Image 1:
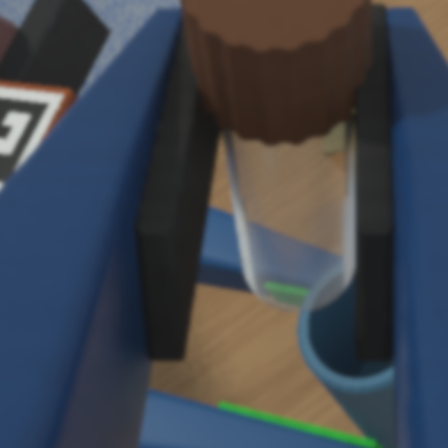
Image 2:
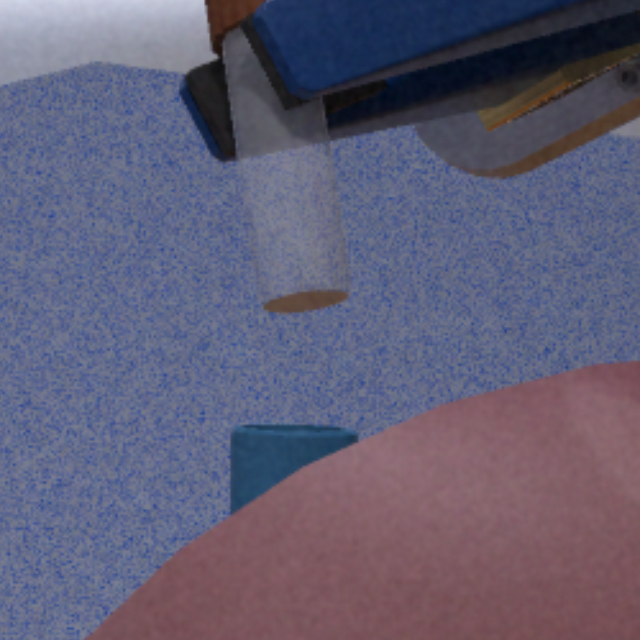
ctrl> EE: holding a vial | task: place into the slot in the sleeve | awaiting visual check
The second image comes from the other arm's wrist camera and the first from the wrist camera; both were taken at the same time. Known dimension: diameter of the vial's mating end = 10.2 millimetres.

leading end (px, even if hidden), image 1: (299, 262)
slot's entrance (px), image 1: (362, 320)
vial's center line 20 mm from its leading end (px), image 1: (290, 150)
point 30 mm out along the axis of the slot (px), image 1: (268, 180)
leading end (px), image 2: (305, 301)
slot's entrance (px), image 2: (293, 428)
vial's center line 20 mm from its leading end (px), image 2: (280, 132)
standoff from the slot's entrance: 14 mm
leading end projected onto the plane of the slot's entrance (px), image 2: (303, 429)
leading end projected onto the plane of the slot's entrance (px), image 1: (340, 320)

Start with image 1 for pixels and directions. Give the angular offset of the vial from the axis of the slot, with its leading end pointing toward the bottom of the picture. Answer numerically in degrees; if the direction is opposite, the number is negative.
1

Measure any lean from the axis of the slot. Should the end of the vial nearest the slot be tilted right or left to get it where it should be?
right

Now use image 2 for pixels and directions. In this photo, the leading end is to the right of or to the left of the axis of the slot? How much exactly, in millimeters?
1 mm right

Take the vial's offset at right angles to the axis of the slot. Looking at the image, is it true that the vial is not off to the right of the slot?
No
